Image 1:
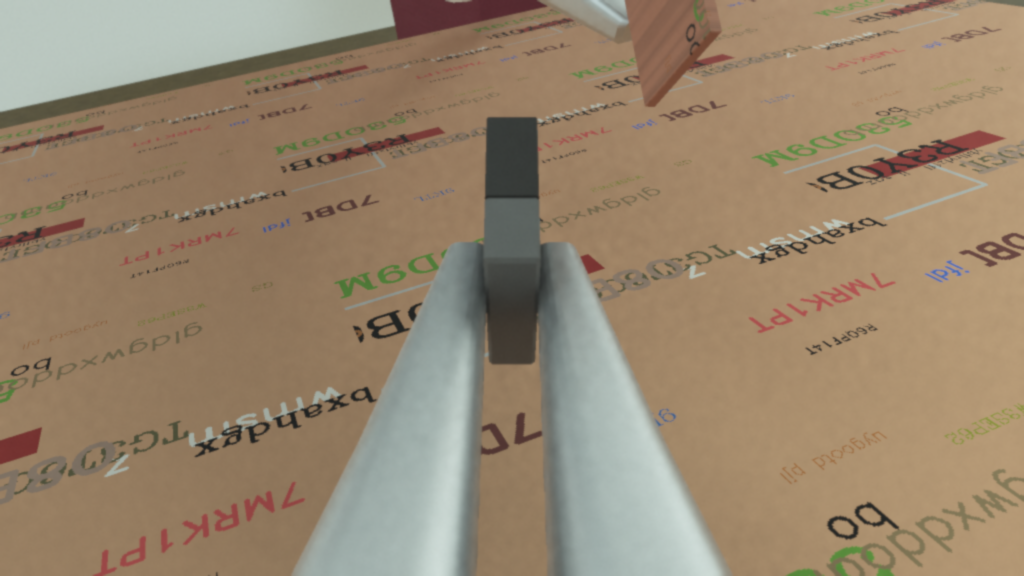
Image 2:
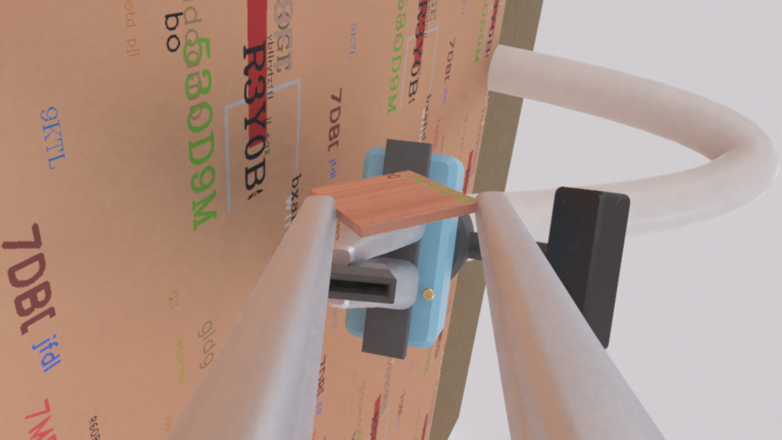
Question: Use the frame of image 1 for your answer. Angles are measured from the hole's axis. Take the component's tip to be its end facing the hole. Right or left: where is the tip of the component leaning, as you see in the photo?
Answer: right
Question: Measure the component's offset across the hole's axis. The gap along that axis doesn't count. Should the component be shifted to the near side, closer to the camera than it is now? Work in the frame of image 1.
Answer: Yes
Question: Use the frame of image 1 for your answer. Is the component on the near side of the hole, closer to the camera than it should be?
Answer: No
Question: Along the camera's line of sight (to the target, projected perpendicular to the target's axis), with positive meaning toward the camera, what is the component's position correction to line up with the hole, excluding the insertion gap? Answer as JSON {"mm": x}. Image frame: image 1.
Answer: {"mm": 4.7}
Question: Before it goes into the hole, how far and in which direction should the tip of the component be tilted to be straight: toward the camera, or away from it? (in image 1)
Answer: 17° toward the camera
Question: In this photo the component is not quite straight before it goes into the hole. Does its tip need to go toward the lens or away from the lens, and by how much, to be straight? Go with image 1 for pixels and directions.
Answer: Toward the lens, 17°
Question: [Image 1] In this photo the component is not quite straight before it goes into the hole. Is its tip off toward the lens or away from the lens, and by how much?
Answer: Away from the lens, 17°
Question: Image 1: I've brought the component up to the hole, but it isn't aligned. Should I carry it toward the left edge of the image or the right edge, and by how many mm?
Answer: The left edge, 28.4 mm
